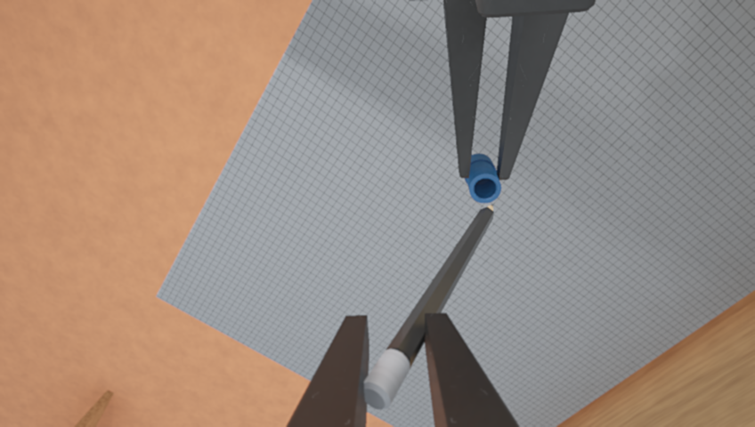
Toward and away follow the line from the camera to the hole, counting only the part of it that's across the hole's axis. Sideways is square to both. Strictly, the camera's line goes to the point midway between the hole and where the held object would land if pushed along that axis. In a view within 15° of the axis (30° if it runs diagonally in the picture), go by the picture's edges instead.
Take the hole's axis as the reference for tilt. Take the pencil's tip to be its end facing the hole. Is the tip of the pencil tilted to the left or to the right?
The tip is tilted to the right.

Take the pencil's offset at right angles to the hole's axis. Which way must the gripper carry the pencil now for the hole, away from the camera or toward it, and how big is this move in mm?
Toward the camera, 2 mm.

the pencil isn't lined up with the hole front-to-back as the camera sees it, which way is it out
back, away from the camera
